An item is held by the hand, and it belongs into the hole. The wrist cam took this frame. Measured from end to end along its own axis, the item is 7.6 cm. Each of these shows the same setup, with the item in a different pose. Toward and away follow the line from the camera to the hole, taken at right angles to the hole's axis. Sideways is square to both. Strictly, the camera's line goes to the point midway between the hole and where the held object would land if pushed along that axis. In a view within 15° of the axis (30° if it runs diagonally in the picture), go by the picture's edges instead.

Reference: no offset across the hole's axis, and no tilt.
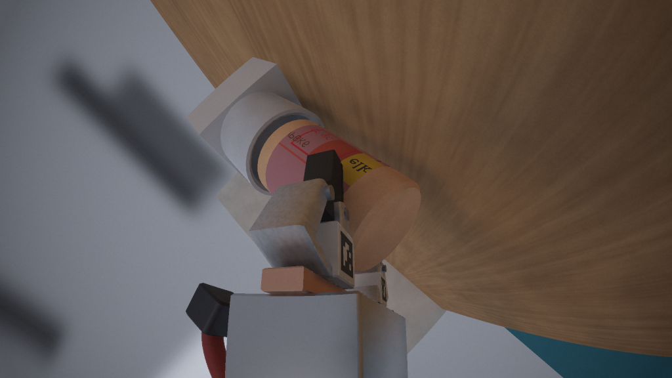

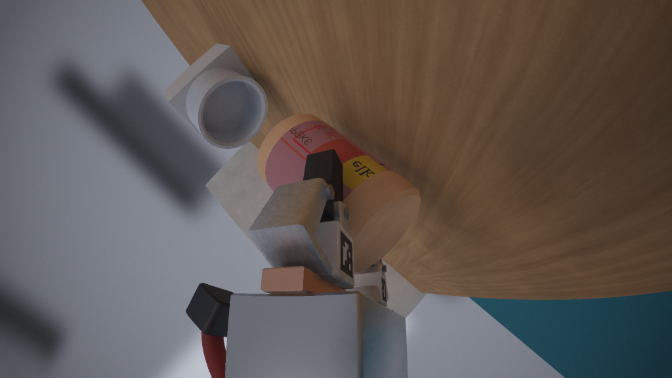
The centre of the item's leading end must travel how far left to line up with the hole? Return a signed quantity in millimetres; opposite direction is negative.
7.9
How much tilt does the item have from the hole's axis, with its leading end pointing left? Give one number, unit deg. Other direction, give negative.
-1.4
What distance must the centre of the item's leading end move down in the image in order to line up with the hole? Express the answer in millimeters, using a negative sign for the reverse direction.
-5.0
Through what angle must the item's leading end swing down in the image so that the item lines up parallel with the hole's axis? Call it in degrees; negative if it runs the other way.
5.4
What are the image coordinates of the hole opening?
[234, 113]
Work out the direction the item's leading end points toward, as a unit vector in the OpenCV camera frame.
[-0.64, -0.57, 0.52]

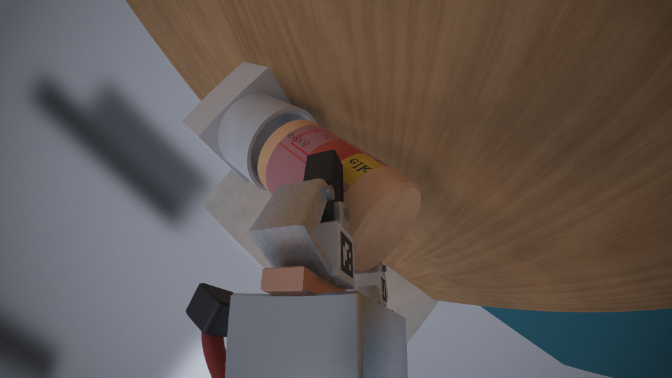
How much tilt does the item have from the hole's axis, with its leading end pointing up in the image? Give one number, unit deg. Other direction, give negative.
4.4
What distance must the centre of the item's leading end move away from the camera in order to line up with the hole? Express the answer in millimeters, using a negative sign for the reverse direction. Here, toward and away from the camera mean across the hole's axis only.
5.7
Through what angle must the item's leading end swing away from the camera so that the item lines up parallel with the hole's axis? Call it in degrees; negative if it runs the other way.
-3.0
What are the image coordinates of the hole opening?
[286, 151]
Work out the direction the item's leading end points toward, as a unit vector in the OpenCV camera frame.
[-0.65, -0.50, 0.57]

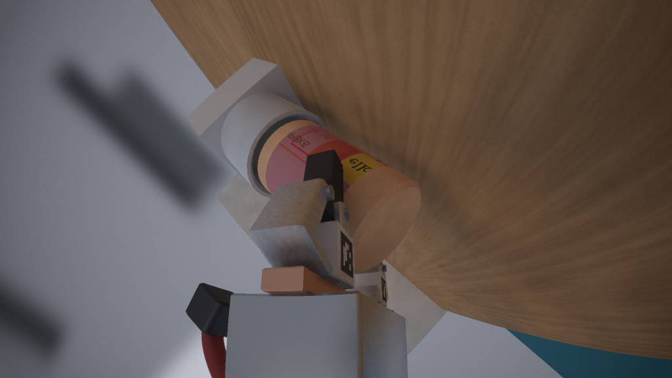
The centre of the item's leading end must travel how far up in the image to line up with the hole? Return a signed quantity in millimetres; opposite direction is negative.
-0.2
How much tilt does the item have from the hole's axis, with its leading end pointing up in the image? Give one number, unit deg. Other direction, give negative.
-0.3
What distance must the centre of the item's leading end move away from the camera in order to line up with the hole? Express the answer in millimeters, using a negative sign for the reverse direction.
-0.4
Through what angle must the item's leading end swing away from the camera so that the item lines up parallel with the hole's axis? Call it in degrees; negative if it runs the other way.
-0.3
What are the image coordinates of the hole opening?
[290, 156]
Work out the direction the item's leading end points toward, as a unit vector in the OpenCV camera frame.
[-0.65, -0.49, 0.58]

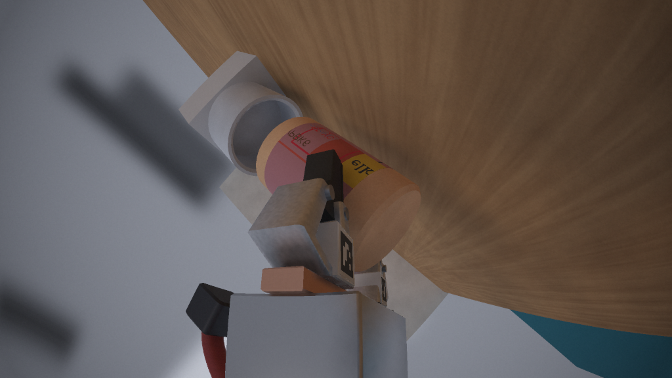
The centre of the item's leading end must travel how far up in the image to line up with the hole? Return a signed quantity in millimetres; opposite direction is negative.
-0.1
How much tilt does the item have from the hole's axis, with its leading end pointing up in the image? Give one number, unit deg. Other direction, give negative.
1.0
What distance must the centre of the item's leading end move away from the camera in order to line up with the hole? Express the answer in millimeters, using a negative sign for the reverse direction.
-0.1
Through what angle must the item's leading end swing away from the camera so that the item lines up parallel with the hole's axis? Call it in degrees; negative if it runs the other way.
2.8
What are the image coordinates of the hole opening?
[268, 137]
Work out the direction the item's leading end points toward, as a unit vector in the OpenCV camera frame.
[-0.66, -0.53, 0.53]

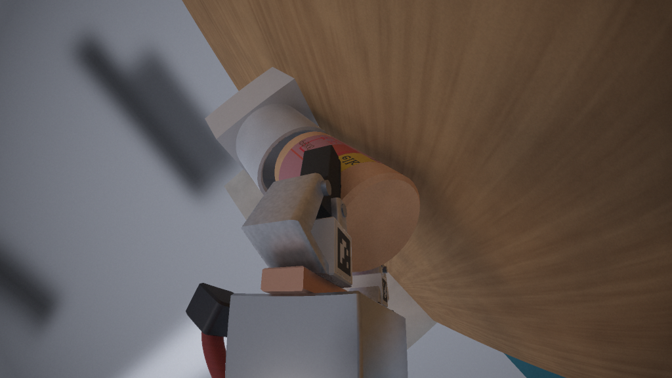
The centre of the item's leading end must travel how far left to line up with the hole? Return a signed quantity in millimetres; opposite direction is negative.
5.1
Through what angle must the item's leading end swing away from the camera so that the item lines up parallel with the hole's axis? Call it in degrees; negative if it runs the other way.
-17.0
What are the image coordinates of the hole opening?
[298, 167]
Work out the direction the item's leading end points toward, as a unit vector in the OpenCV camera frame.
[-0.46, -0.39, 0.80]

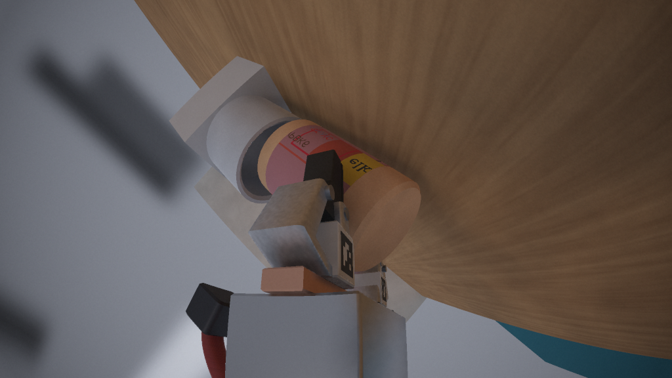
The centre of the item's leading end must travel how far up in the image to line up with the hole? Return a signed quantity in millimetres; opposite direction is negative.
-7.5
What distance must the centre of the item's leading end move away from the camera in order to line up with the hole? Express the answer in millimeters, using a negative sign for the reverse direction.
-3.2
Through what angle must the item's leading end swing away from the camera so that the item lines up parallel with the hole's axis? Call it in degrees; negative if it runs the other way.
-6.1
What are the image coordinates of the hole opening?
[279, 162]
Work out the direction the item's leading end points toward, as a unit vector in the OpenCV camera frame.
[-0.65, -0.50, 0.57]

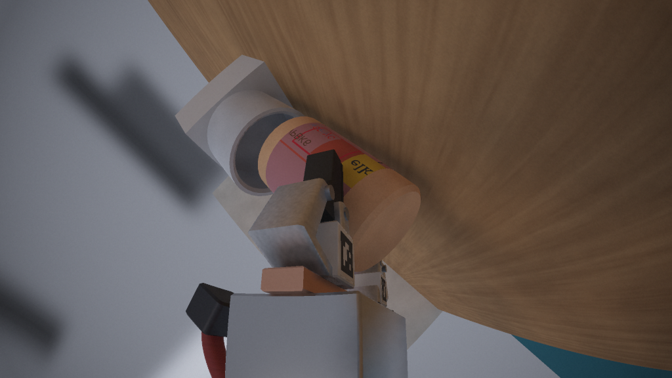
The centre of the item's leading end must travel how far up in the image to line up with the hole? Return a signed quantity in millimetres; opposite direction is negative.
-7.1
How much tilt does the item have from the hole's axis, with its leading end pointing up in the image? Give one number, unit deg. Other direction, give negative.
1.7
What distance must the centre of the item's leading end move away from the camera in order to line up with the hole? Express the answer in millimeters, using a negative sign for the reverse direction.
-5.7
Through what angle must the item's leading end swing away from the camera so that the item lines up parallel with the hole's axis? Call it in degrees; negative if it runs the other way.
1.1
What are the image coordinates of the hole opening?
[274, 154]
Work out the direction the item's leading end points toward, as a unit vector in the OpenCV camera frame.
[-0.64, -0.54, 0.55]
